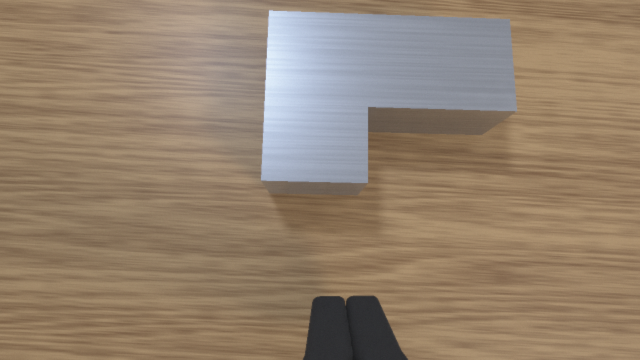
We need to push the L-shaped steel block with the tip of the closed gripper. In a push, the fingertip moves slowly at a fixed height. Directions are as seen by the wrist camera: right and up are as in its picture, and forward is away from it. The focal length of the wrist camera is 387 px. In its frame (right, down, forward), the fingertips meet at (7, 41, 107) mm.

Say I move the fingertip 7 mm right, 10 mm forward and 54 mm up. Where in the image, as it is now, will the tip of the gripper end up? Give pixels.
(365, 138)

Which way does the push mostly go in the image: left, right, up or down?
up

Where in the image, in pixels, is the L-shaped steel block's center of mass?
(368, 94)

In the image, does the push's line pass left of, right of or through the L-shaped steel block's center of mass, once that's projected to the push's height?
Through it

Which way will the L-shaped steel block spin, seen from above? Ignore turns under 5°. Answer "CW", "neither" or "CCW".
neither

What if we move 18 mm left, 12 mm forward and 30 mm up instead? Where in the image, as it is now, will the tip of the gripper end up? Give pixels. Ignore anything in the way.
(282, 216)
